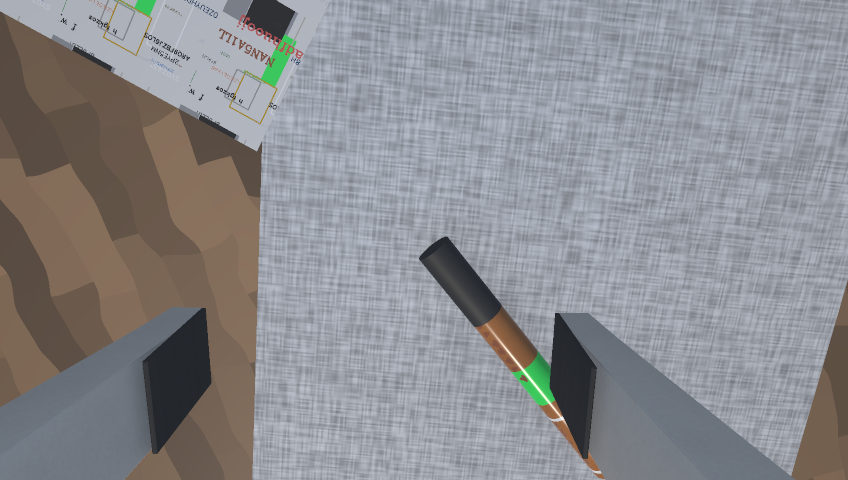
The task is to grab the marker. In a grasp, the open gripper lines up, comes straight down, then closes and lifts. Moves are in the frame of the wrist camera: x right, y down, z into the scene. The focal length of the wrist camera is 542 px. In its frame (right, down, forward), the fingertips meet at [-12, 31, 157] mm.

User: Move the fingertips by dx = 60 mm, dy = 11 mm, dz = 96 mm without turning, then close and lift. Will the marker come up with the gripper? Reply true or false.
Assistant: true
